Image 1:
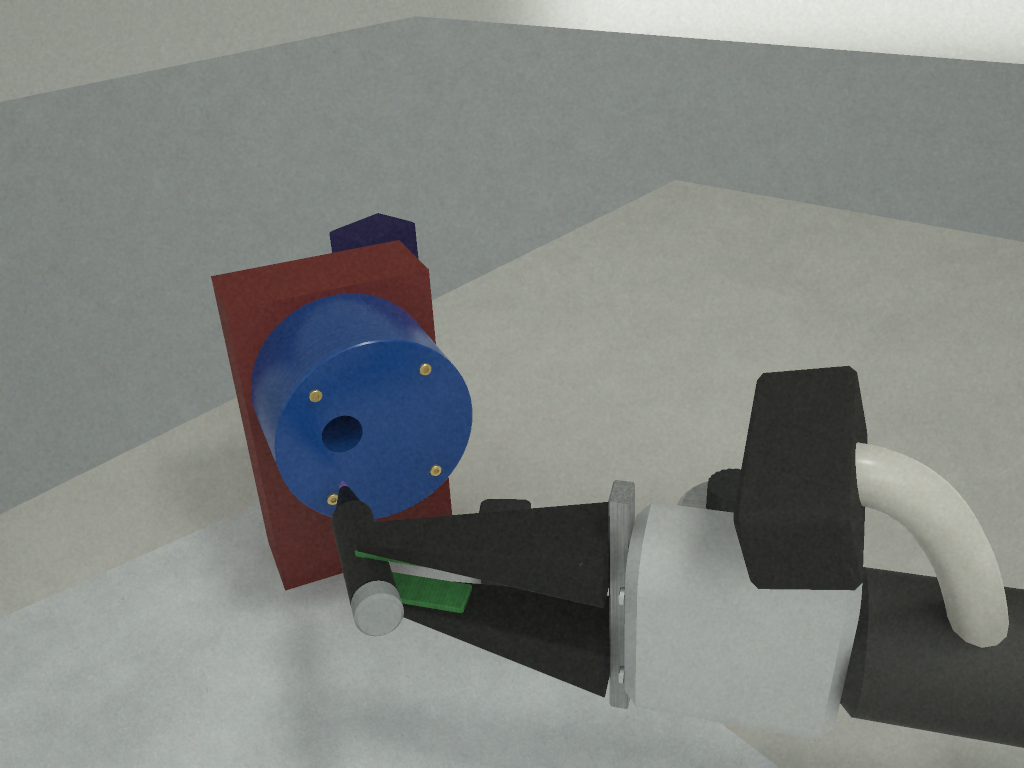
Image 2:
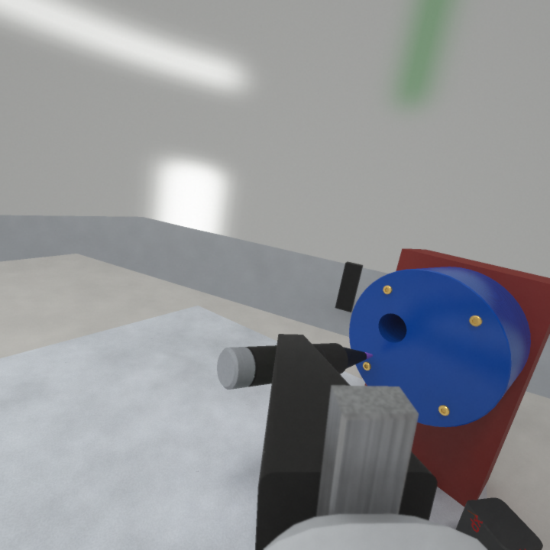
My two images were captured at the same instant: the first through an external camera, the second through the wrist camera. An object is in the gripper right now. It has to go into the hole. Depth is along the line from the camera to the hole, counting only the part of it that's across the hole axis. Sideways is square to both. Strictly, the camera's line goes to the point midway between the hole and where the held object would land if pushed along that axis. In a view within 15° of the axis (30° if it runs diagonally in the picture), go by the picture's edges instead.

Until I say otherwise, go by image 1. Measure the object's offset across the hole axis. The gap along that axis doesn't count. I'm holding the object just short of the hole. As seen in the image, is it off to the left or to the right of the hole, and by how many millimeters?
To the left, 8 mm

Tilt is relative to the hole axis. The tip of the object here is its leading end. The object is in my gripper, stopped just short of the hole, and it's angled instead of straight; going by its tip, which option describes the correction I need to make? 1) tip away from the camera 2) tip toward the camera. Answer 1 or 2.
2

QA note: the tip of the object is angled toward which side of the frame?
Right

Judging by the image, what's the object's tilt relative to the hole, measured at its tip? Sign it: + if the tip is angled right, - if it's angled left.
5°

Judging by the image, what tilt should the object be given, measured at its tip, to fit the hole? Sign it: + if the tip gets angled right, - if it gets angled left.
-5°

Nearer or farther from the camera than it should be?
farther

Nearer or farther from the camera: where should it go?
nearer
